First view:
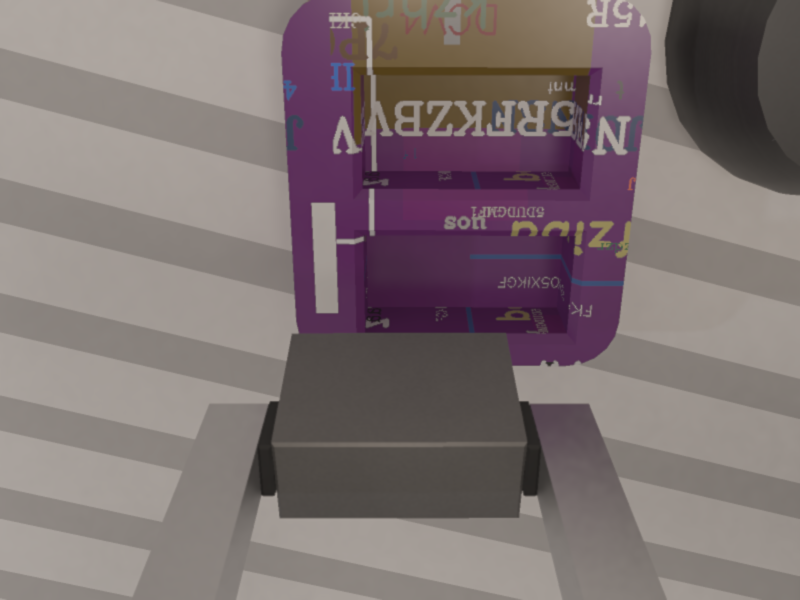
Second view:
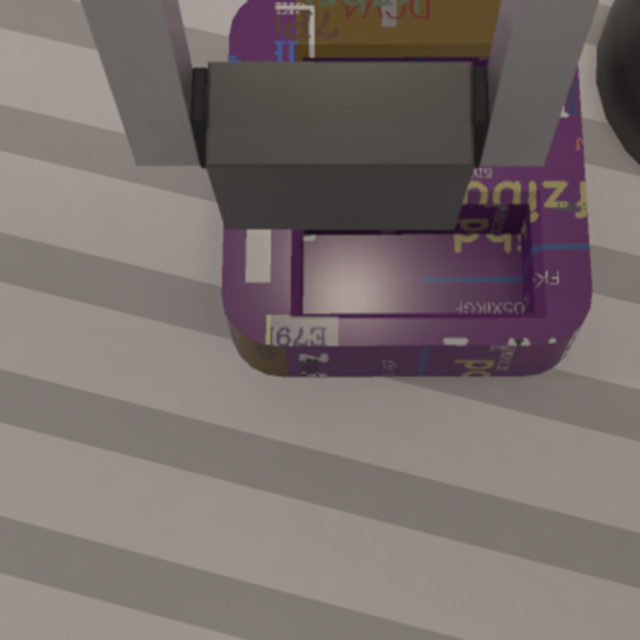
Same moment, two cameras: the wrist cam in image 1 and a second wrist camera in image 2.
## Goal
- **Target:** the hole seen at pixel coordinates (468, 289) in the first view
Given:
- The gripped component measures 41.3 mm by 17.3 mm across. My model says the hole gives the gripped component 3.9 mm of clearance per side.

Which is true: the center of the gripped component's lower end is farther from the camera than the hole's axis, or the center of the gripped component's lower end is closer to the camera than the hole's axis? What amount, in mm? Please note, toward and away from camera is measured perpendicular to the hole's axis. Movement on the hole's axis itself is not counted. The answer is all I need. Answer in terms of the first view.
0.7 mm farther
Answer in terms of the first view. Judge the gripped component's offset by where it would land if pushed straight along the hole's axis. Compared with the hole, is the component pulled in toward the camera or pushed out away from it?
Pushed out
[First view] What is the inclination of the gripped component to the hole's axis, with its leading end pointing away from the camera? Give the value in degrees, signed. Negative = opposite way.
-8
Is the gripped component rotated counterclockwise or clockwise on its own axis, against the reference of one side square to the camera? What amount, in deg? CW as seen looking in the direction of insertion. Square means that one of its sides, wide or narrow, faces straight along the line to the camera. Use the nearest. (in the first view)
0°
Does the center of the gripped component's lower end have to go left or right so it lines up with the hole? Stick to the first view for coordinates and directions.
Right
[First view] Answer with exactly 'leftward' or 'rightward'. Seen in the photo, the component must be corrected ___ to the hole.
rightward
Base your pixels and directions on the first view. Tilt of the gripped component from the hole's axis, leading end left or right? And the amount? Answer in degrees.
0°
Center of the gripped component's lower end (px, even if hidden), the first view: (398, 367)
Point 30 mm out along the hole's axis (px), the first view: (477, 347)
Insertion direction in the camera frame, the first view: [0.01, -0.41, 0.91]
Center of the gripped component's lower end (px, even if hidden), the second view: (339, 184)
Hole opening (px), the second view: (417, 253)
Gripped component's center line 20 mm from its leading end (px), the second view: (339, 143)
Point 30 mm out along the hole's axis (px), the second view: (425, 186)
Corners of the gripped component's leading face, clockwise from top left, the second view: (229, 141), (449, 141), (451, 227), (228, 227)
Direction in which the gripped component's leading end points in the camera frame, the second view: [0.00, 0.14, 0.99]
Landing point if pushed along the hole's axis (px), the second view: (341, 263)
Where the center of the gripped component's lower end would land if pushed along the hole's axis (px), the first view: (400, 296)
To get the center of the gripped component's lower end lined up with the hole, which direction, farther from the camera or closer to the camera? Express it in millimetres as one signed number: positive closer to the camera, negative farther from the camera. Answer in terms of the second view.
-3.0
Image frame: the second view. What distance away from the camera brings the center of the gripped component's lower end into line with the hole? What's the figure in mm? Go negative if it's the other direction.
+3.0
